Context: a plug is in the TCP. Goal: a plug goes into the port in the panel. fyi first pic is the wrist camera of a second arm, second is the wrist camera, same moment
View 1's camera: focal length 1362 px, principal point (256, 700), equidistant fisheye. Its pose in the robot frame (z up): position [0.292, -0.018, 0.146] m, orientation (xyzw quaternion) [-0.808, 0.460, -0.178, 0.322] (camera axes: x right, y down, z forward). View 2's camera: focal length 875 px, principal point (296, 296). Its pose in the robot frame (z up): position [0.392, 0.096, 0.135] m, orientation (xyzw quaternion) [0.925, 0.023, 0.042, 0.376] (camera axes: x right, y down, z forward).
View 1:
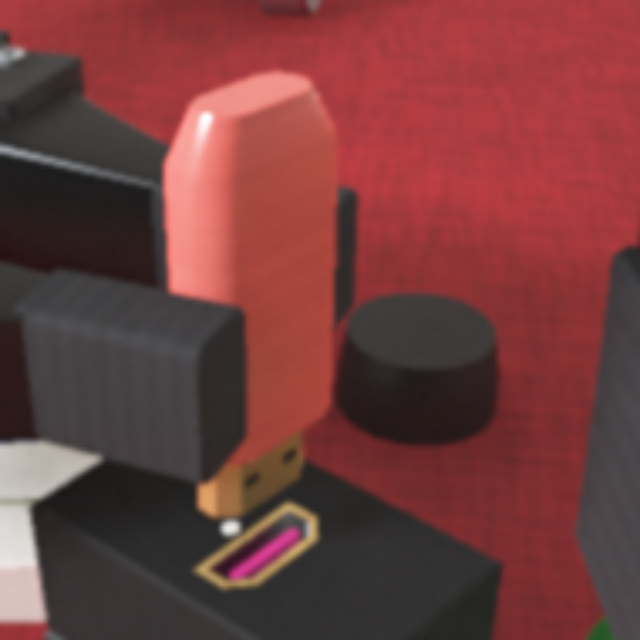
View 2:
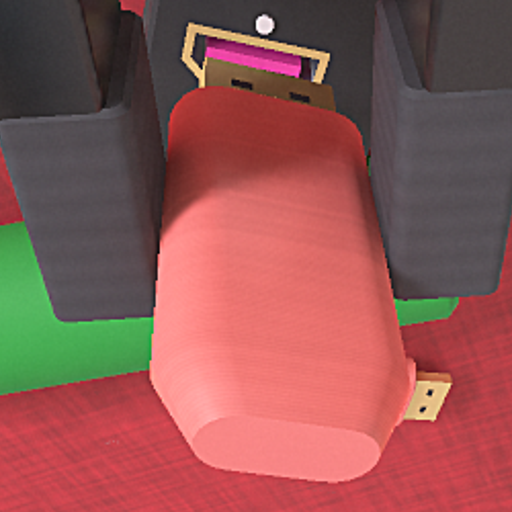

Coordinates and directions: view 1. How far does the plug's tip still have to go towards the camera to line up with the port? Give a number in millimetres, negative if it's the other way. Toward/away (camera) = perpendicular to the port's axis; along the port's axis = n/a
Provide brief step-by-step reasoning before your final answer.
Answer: View 1: tip at (256, 489), port at (264, 548)
View 2: tip at (264, 88), port at (253, 65)
Let g be the gap along the axis, d the offset away from view 1's camera, and s the offset to the right in view 1
s ≈ -0.9 mm
In view 1 it looks 6.7 mm out along the axis: 0.76 g + 0.65 d = 6.7
In view 2 it looks 1.0 mm across the axis (right is positive): 0.9 d + 0.44 s = 1.0
Solving: g = 7.5 mm, d = 1.6 mm
So: 1.6

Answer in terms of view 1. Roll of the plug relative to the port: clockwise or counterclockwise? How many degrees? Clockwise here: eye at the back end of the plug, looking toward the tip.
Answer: Clockwise, 2 degrees

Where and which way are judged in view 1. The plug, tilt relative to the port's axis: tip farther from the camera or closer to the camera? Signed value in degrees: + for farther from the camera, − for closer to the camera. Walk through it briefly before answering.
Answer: Tip at (256, 489)
30 mm back along its center line: (254, 257)
If it were straight, that would be at (254, 257)
The difference has a component of 0.0 px farther from the camera
At about 4.61 px/mm, that's 0.0 / 4.61 = 0.0 mm
Its back end leans asin(0.0 / 30) = 0° that way
So: 0
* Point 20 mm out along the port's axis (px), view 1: (264, 407)
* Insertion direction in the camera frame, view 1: [0.01, 0.68, 0.73]
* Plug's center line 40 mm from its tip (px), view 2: (282, 365)
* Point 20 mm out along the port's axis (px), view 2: (259, 167)
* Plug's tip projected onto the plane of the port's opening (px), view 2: (261, 53)
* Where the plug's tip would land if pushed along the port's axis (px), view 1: (257, 539)
